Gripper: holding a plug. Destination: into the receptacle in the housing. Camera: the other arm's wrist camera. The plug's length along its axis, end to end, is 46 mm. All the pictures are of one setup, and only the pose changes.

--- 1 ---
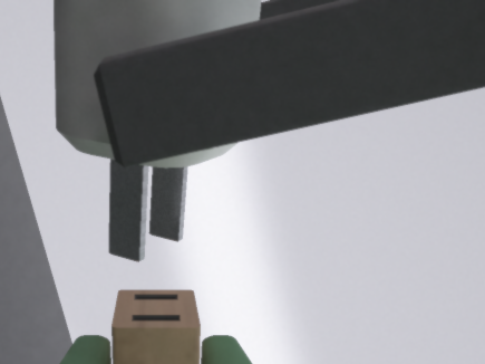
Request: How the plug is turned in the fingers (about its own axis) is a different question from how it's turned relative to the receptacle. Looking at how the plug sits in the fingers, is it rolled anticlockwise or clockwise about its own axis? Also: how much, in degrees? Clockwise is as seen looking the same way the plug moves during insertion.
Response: 31.9 deg clockwise
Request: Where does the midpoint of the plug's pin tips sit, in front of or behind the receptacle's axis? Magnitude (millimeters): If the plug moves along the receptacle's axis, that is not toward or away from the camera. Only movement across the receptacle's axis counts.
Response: 2.5 mm in front
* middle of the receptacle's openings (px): (156, 306)

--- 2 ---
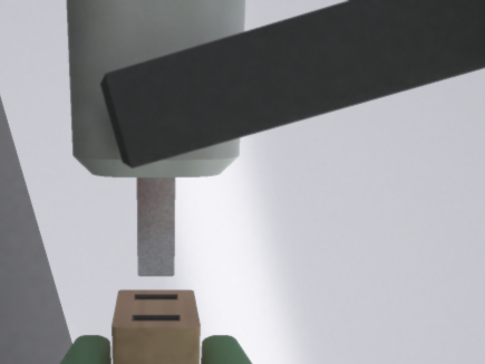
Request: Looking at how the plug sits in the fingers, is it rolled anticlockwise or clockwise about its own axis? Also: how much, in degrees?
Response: 0.0 deg
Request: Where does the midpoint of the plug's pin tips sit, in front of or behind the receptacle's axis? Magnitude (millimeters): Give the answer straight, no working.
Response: 0.0 mm
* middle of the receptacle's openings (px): (156, 306)

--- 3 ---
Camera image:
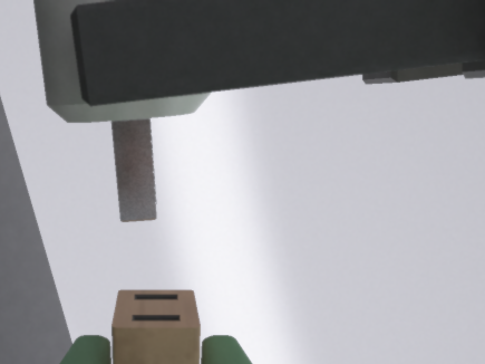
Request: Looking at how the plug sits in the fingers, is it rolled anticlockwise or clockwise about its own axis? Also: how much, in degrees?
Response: 0.1 deg clockwise
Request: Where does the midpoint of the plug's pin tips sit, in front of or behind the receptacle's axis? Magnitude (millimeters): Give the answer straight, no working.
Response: 4.2 mm behind
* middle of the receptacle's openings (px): (156, 306)

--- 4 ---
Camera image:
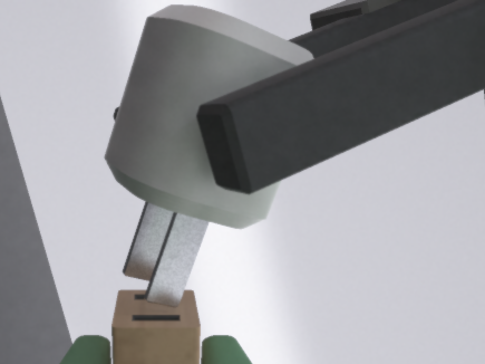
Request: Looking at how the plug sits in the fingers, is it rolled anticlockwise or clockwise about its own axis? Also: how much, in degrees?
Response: 1.6 deg anticlockwise
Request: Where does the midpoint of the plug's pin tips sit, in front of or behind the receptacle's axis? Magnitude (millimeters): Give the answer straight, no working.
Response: 1.4 mm behind
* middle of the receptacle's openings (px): (156, 306)

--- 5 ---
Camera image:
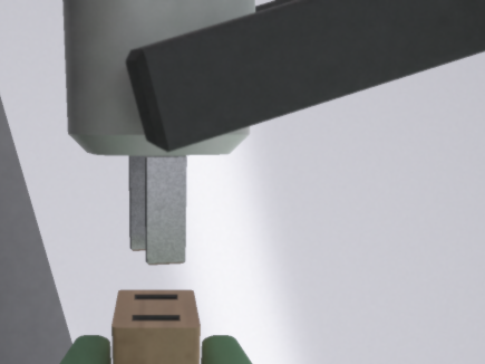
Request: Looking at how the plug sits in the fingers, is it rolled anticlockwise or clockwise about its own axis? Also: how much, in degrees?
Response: 1.4 deg anticlockwise
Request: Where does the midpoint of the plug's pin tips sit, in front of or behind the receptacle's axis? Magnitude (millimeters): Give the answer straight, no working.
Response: 6.5 mm in front
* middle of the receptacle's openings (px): (156, 306)

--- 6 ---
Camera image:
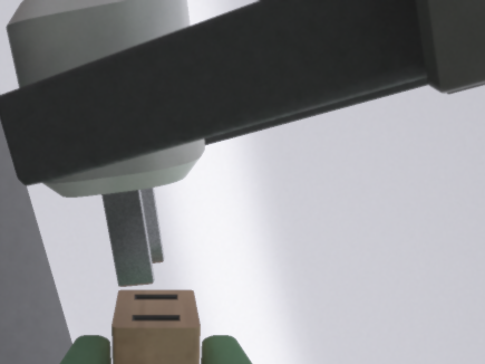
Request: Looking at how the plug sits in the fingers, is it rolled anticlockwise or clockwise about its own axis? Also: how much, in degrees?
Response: 14.3 deg anticlockwise
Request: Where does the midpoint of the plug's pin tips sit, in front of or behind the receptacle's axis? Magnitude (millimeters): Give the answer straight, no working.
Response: 1.4 mm behind
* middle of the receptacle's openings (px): (156, 306)

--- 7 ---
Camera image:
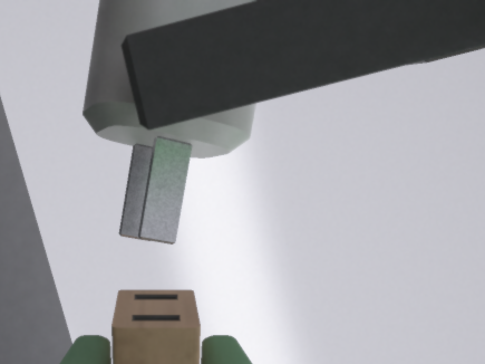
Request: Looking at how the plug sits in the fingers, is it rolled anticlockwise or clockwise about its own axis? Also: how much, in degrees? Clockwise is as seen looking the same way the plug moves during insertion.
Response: 16.1 deg anticlockwise
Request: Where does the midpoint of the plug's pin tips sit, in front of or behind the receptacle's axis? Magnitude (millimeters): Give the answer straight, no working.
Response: 0.0 mm
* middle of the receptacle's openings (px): (156, 306)

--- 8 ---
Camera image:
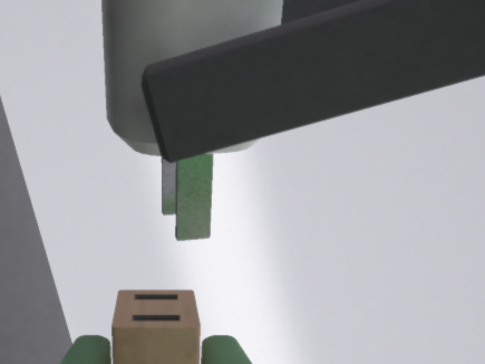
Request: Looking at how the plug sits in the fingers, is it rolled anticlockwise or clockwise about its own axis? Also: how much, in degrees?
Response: 11.1 deg anticlockwise
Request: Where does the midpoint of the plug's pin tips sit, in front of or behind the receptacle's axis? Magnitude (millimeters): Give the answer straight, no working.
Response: 10.6 mm behind
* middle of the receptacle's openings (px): (156, 306)
